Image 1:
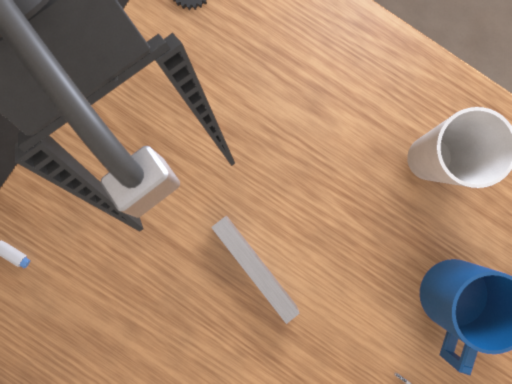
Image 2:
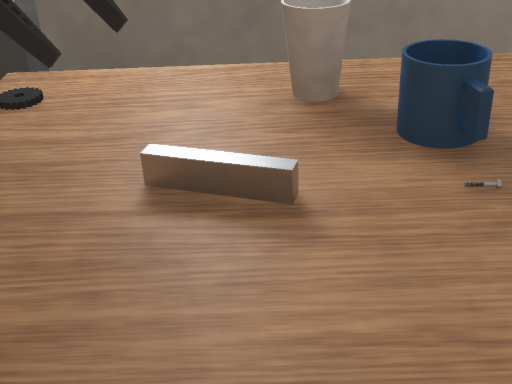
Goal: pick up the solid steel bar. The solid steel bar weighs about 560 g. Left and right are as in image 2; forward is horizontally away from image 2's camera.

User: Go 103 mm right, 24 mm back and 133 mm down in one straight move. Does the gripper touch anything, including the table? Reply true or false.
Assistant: true
